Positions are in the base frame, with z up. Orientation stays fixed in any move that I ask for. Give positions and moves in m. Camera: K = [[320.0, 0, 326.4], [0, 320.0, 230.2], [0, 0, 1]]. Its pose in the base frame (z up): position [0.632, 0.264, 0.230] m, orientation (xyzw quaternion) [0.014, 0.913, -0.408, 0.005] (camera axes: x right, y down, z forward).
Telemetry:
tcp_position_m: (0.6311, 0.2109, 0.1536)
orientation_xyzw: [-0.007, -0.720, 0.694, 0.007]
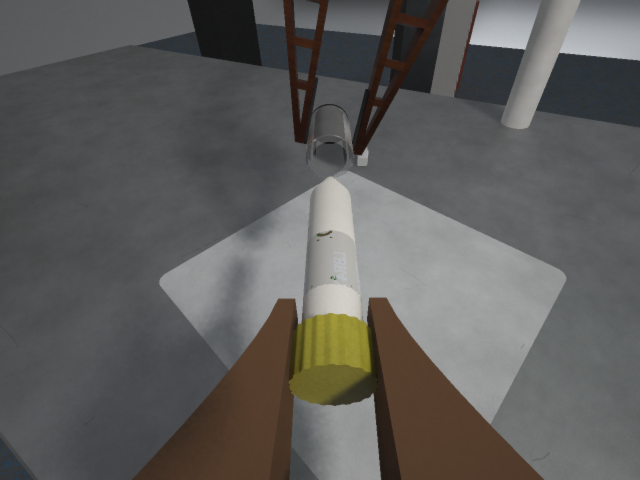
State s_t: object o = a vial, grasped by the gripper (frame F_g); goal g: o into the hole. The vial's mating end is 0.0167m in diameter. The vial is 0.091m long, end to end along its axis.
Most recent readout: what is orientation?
[-0.007, -0.720, 0.694, 0.007]
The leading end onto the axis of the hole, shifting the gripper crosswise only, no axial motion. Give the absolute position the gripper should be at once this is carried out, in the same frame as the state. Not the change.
(0.6311, 0.2109, 0.1536)
